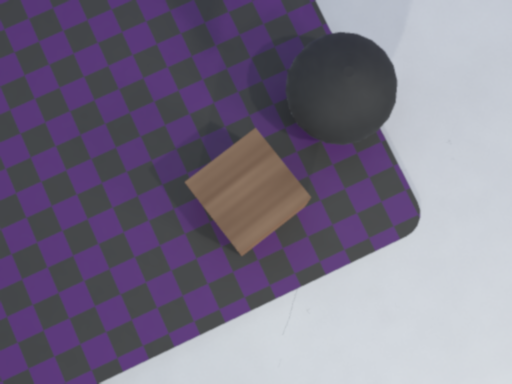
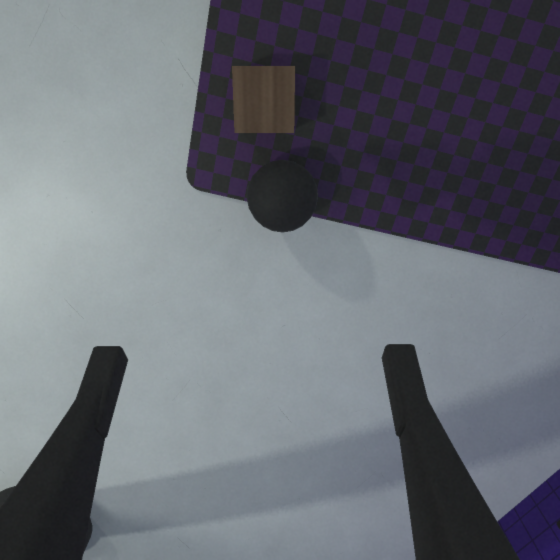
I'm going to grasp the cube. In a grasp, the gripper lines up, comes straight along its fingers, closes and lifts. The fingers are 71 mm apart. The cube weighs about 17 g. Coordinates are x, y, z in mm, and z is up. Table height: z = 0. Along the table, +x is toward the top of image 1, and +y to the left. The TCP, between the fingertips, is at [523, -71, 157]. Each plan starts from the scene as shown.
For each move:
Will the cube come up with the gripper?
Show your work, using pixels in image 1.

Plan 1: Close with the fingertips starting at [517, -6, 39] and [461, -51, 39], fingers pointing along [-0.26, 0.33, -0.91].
Open fingertips: [200, 84] and [338, 253]
Their height above the table: 39 mm
Way in: clear.
Between the pads: nothing. They close 9 mm short of it.
Answer: No.

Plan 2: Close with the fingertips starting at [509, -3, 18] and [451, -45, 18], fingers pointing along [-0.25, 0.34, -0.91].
Open fingertips: [195, 123] and [313, 284]
Their height above the table: 18 mm
Way in: clear.
The fingers overlap it by 14 mm from their tips.
Width at the pads: 29 mm
Once gripped, the pads press on it head-on.
Weight: about 17 g
Center of mass: [248, 195]
The pads can hold that.
Answer: Yes.

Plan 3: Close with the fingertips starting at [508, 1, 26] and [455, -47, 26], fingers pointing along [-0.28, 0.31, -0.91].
Open fingertips: [183, 119] and [322, 272]
Their height above the table: 26 mm
Way in: clear.
The fingers overlap it by 6 mm from their tips.
Width at the pads: 30 mm
Once gripped, the pads press on it head-on.
Weight: about 17 g
Center of mass: [248, 195]
The pads can hold that.
Answer: Yes.

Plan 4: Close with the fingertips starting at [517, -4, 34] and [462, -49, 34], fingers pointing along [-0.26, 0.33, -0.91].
Open fingertips: [195, 86] and [329, 251]
Their height above the table: 34 mm
Way in: clear.
Between the pads: nothing. They close 3 mm short of it.
Answer: No.
